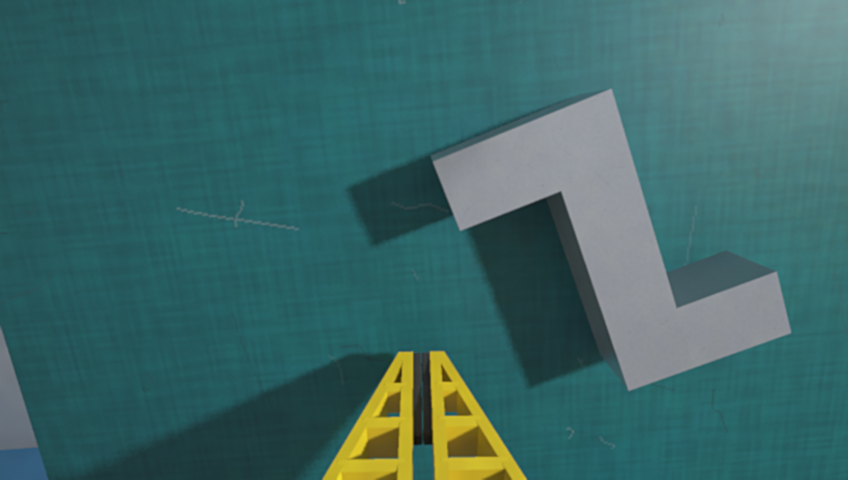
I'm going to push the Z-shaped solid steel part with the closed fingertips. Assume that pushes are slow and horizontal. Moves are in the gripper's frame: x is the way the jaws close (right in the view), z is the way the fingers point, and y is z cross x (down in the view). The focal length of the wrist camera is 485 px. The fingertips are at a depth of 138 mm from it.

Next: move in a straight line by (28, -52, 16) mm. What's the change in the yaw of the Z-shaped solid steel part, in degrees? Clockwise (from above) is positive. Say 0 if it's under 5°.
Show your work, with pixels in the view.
The push goes from (421, 357) to (525, 162).
In the view, it goes mostly up.
The center of mass is at (605, 241).
The push's line passes left of the center of mass.
Pushing up, left of the center of mass, turns it clockwise.
Answer: 15
